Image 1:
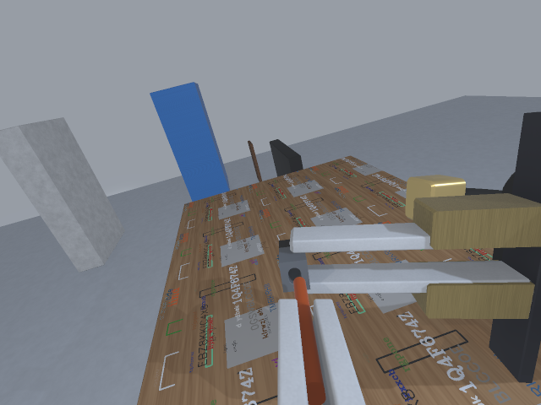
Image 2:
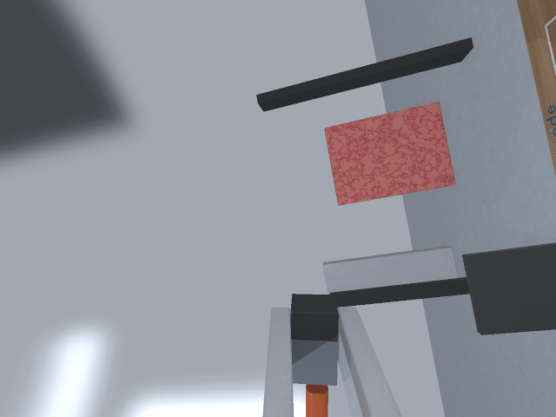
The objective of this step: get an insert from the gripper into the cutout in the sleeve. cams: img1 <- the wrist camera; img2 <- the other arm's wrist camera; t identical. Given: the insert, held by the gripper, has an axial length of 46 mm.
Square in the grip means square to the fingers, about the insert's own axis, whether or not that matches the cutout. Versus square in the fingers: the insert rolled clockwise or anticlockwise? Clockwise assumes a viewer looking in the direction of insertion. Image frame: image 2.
Anticlockwise
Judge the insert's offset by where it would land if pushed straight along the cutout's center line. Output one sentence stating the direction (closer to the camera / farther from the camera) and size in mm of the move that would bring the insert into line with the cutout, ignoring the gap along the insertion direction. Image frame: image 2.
Move it 1.5 mm farther from the camera.
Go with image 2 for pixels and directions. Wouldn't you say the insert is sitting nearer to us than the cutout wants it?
Yes
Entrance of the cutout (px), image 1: x=294, y=276
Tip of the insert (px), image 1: x=299, y=284
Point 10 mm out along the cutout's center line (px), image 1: x=296, y=290
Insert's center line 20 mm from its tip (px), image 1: x=304, y=318
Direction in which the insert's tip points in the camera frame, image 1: [0.03, -0.25, 0.97]
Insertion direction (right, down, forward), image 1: [0.03, -0.25, 0.97]
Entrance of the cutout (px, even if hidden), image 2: x=313, y=370
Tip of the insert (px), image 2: x=317, y=387
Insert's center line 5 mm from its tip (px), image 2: x=317, y=400
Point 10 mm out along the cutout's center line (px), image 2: x=313, y=396
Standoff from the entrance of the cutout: 4.8 mm
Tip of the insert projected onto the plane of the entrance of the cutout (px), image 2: x=317, y=374
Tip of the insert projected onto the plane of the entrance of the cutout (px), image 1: x=298, y=278
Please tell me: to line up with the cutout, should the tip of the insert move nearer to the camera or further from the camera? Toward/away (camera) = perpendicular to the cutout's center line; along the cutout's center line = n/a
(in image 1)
Nearer
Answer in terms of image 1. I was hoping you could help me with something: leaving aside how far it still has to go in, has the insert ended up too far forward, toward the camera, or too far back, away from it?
back
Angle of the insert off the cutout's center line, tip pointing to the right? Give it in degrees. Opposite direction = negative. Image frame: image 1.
0
